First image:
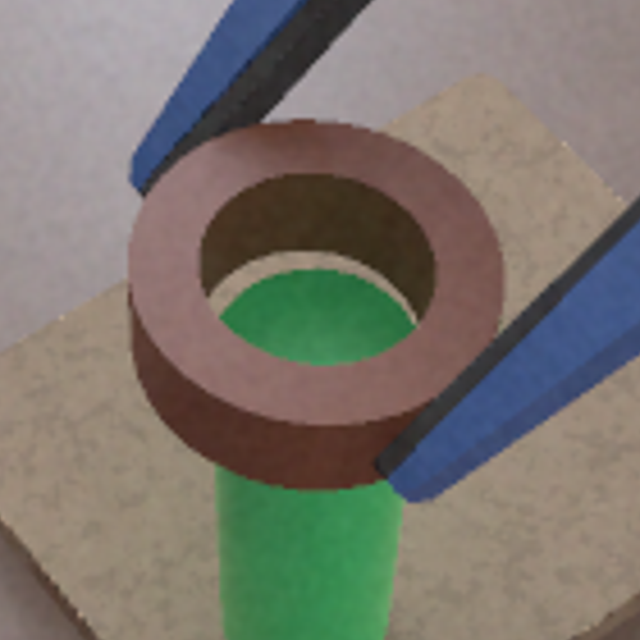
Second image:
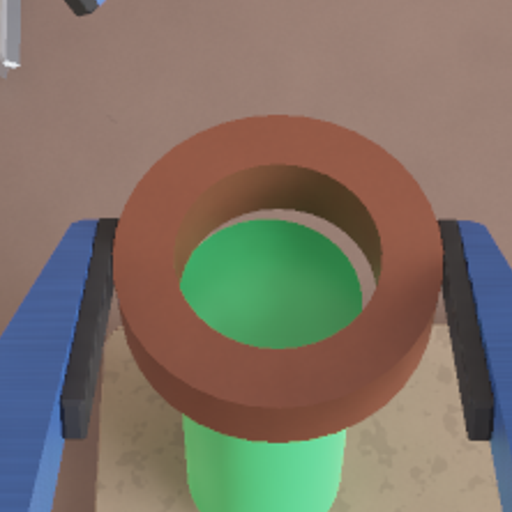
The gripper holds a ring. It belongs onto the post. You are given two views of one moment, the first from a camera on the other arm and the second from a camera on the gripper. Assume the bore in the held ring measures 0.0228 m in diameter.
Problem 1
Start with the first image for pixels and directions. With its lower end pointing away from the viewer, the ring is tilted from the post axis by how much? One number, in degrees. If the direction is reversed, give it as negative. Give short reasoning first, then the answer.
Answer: Lower end at x=310, y=341
10 mm back along its center line: x=317, y=270
If it were straight, that would be at x=312, y=271
The difference has a component of 1.6 px away from the viewer
At about 8.53 px/mm, that's 1.6 / 8.53 = 0.2 mm
Its tail end leans asin(0.2 / 10) = 1° that way, so its lower end points toward the viewer
Answer: -1
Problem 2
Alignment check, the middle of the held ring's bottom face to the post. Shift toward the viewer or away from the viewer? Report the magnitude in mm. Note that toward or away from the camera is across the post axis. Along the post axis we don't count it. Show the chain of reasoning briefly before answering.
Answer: The first image: lower end at x=310, y=341, post at x=315, y=355
The second image: lower end at x=277, y=295, post at x=268, y=299
Let g be the gap along the axis, d the offset away from the first image's camera, and s the offset to the right in the first image
s ≈ -0.6 mm
In the first image it looks 1.4 mm out along the axis: 0.62 g + 0.78 d = 1.4
In the second image it looks 0.5 mm out along the axis: 0.48 g - 0.53 d - 0.7 s = 0.5
Solving: g = 1.1 mm, d = 0.9 mm
Answer: 0.9 mm toward
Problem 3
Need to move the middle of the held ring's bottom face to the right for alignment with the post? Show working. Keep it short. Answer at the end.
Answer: Lower end at x=310, y=341, post at x=315, y=355
Gap along the axis ≈ 1.0 mm
Pushed straight on, it lands at x=309, y=348
Its miss has a component of 6.2 px to the left
Scale that way ≈ 9.83 px/mm
Offset = 6.2 / 9.83 = 0.6 mm
Answer: yes
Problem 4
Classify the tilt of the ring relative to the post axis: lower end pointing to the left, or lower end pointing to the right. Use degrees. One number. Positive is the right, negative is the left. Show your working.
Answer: Lower end at x=310, y=341
10 mm back along its center line: x=317, y=270
If it were straight, that would be at x=312, y=271
The difference has a component of 4.9 px to the right
At about 10.46 px/mm, that's 4.9 / 10.46 = 0.5 mm
Its tail end leans asin(0.5 / 10) = 3° that way, so its lower end points to the left
Answer: -3
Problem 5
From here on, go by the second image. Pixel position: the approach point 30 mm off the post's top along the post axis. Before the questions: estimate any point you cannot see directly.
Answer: x=271, y=155
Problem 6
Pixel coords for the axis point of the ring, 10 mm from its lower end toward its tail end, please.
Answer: x=278, y=255
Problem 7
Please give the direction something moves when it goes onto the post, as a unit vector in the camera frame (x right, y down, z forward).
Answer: [-0.02, 0.56, 0.83]
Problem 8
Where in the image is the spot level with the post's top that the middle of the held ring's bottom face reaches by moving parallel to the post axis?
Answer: x=277, y=299
